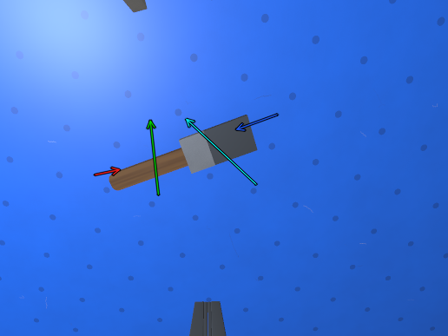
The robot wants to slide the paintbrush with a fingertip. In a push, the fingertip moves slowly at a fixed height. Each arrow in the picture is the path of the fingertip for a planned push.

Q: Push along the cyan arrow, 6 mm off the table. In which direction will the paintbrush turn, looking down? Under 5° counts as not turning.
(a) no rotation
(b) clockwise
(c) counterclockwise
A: c
